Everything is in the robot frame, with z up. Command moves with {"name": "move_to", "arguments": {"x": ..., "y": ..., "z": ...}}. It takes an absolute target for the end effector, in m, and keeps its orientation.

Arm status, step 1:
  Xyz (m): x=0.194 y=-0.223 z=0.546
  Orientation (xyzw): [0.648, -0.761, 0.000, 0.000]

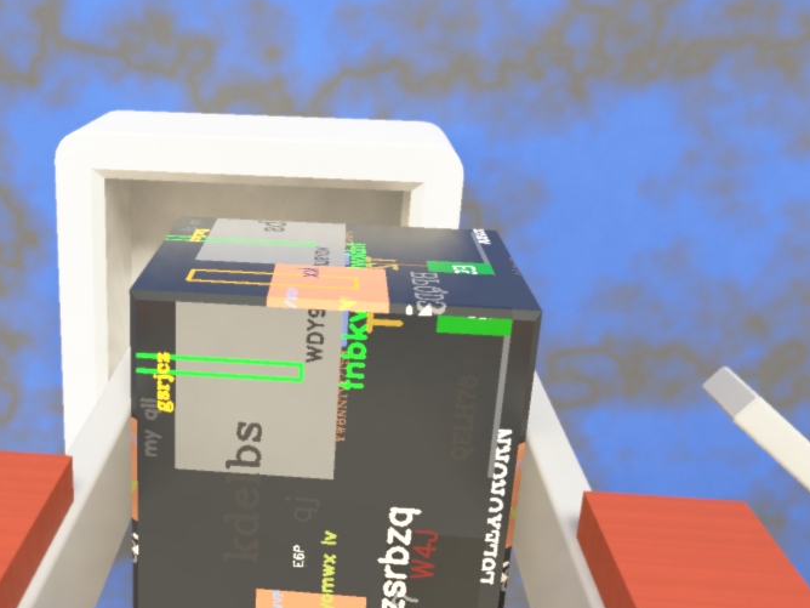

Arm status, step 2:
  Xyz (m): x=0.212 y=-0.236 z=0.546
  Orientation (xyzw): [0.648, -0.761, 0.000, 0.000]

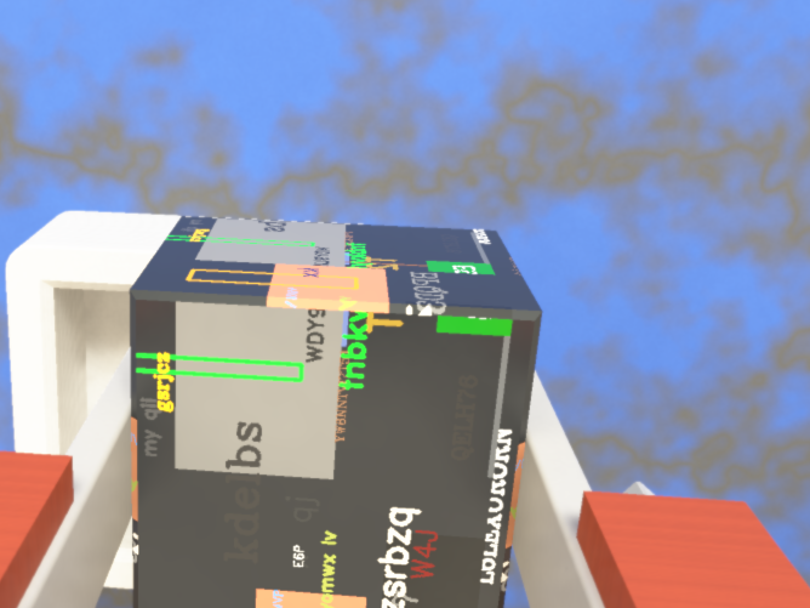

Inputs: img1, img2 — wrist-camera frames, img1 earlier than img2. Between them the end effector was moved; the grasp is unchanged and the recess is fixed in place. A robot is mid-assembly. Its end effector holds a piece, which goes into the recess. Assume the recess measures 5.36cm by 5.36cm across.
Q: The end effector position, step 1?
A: x=0.194 y=-0.223 z=0.546
